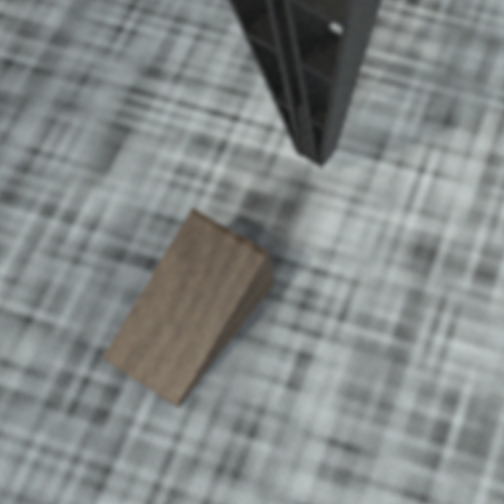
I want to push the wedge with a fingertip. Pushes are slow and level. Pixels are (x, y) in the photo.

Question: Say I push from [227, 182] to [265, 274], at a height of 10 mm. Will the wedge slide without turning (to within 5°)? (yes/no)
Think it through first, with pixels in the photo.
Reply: In the photo, it goes mostly down.
The center of mass is at [200, 295].
The push's line passes right of the center of mass.
Pushing down, right of the center of mass, turns it clockwise.
Answer: no
